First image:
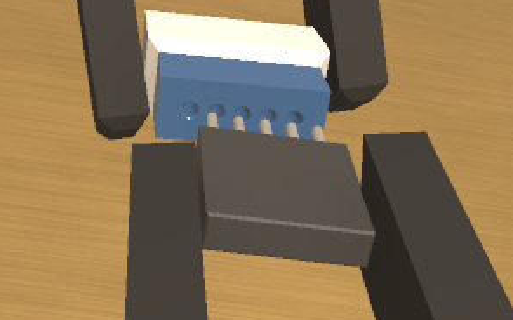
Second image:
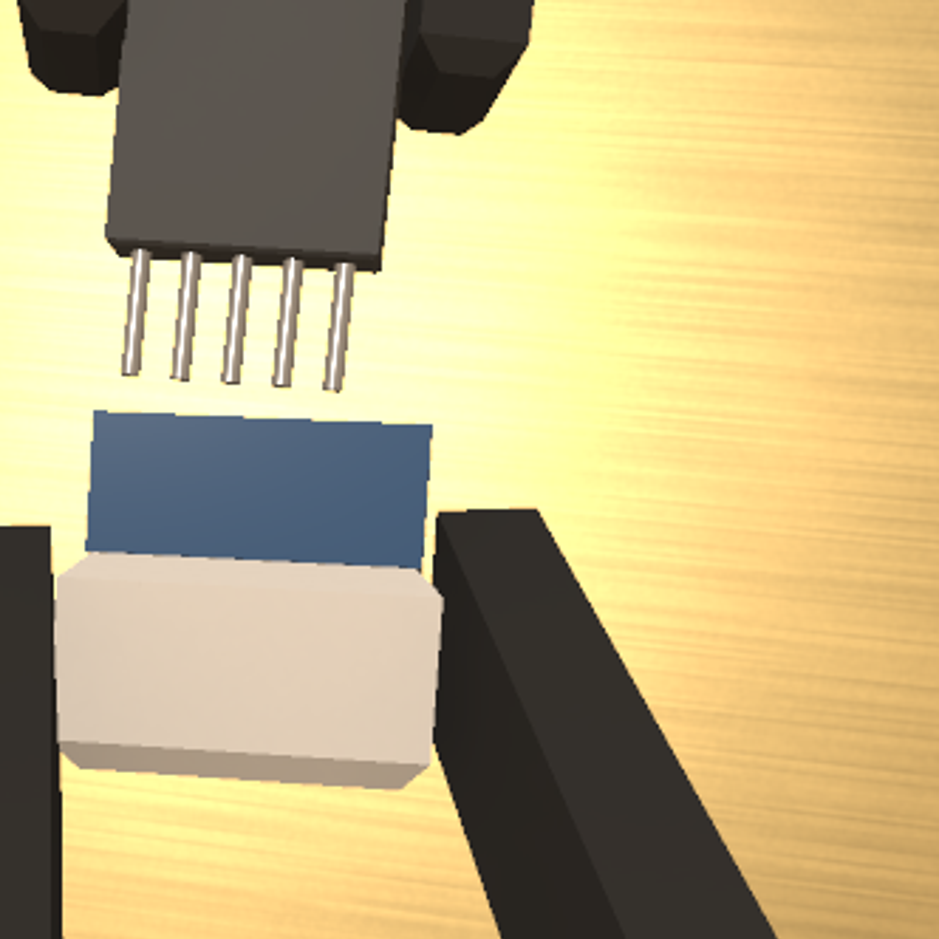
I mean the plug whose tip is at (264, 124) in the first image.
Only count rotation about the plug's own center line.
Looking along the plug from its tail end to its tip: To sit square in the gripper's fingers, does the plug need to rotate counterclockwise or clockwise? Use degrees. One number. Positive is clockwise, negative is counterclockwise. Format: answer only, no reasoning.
-10
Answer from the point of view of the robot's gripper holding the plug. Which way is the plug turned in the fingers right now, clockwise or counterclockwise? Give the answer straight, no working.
Clockwise
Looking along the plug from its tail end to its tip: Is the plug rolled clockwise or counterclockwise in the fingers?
Clockwise
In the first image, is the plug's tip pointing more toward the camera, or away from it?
Away
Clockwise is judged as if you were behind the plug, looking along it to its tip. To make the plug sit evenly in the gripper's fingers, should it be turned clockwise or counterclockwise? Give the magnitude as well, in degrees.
Counterclockwise, 10°
